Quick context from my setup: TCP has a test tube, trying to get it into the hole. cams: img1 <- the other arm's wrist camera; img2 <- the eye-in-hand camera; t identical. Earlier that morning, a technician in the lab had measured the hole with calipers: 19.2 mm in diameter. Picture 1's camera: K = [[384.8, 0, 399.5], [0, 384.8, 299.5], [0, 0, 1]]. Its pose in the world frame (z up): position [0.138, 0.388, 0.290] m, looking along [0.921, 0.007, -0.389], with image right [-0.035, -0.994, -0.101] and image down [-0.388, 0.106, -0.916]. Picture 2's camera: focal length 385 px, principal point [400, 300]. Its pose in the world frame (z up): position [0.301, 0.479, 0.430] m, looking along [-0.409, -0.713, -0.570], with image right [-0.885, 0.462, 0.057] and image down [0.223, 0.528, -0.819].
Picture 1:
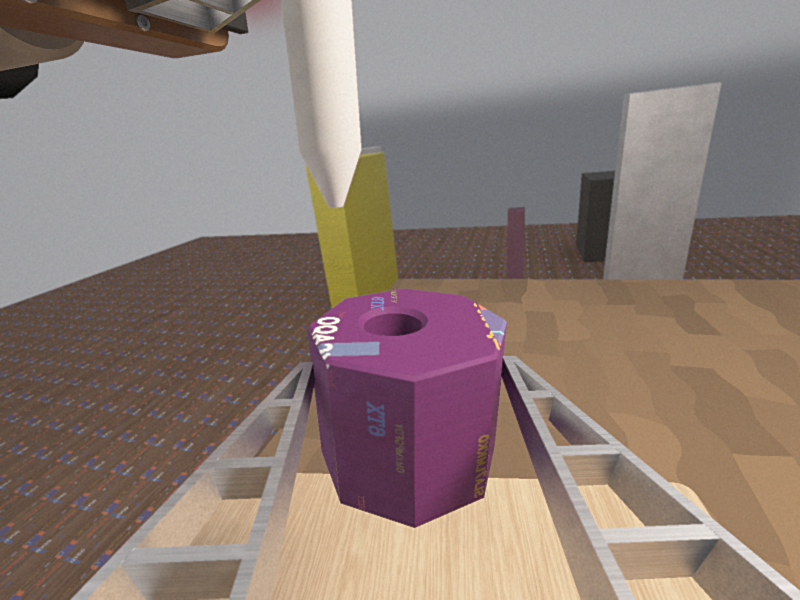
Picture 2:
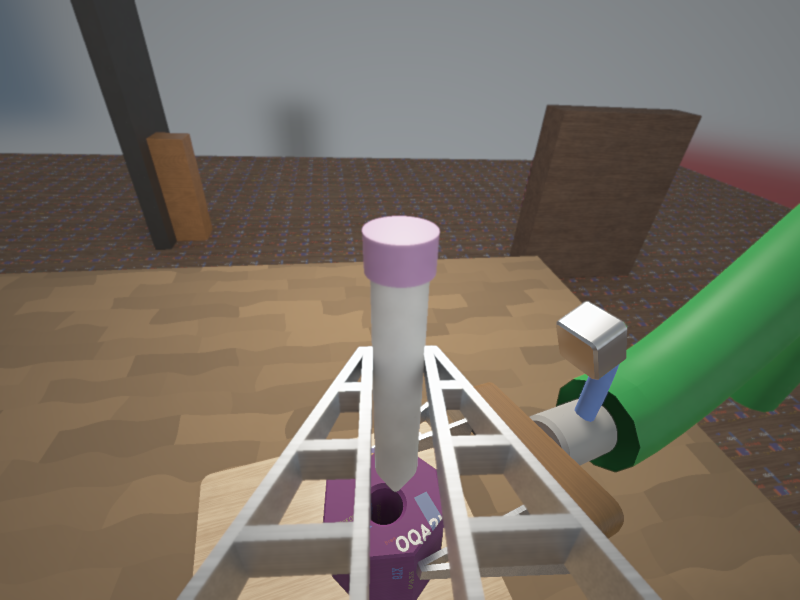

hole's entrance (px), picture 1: [392, 320]
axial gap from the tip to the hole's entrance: 36.6 mm
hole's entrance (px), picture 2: [384, 503]
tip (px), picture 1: [336, 206]
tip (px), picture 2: [395, 486]
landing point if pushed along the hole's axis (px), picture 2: [395, 534]
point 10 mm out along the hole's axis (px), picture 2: [383, 491]

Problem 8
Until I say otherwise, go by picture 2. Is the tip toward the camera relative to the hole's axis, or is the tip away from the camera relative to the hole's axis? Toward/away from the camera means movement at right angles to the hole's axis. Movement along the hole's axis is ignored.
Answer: toward

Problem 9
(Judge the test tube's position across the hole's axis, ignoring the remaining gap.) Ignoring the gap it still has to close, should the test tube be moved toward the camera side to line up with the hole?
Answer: No

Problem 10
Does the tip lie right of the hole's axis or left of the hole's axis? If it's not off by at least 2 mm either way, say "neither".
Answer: right

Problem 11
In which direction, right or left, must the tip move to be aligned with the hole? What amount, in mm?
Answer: 5.4 mm left
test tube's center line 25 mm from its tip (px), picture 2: [396, 448]

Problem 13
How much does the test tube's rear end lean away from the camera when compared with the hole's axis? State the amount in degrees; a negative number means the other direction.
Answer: -1

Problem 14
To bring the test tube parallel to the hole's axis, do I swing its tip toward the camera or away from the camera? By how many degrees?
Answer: 1 deg toward
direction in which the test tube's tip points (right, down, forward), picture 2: [-0.02, 0.85, 0.52]
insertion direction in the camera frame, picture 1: [0.01, 0.93, 0.37]
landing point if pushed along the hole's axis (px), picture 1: [344, 319]

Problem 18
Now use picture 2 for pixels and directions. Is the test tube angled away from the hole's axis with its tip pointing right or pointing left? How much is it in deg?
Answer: 1 deg left

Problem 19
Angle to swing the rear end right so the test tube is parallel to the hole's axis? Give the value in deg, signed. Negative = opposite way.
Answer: -1

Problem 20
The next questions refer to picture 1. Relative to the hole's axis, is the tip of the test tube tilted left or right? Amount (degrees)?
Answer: 1 deg right
